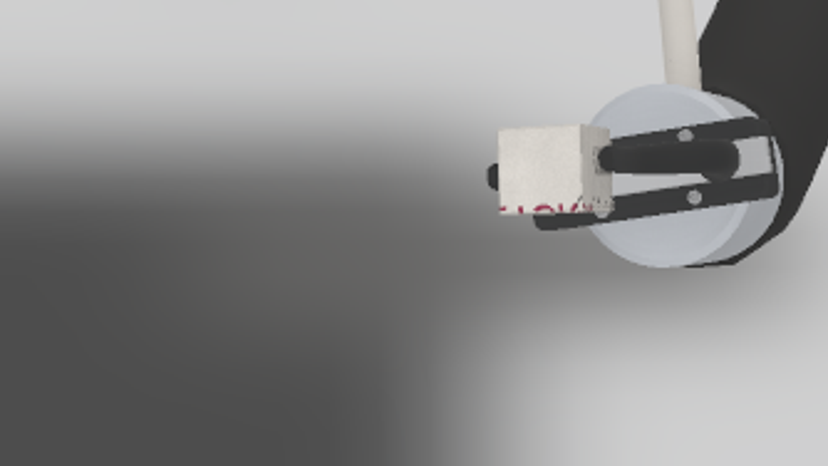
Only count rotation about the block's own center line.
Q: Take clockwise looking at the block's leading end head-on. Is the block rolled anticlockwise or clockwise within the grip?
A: Clockwise
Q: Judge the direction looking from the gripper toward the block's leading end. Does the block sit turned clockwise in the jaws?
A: No
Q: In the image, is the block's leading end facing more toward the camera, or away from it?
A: Toward
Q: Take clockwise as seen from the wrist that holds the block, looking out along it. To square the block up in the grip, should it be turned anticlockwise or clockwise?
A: Clockwise
